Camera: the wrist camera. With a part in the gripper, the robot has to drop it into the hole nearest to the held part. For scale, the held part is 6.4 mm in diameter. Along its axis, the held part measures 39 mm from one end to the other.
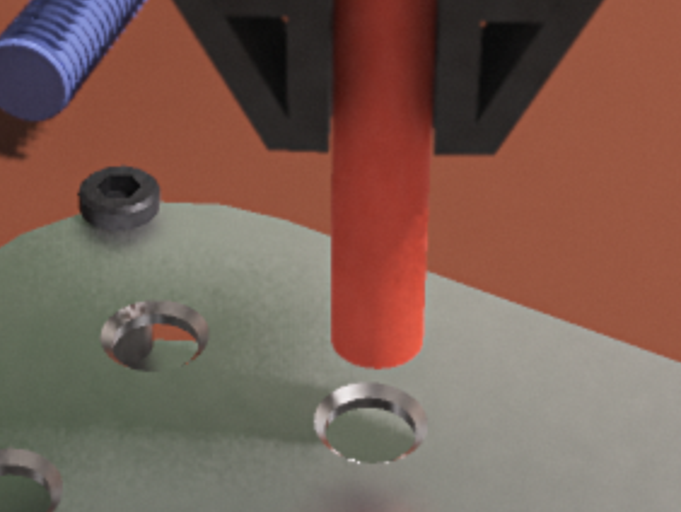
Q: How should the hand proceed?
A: Tilt the part's rear end 2.0° to the right, pivoting on its tip. Then push it straight in.
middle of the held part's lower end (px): [377, 338]
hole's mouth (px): [371, 421]
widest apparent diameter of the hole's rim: 92 px
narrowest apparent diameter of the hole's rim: 65 px
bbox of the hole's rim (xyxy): [325, 390, 417, 455]
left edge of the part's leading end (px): [331, 336]
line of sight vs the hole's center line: 46.1°
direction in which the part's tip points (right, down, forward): [-0.02, 0.85, 0.52]
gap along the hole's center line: 8 mm
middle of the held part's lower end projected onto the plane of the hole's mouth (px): [371, 421]
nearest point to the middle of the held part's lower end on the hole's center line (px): [376, 338]
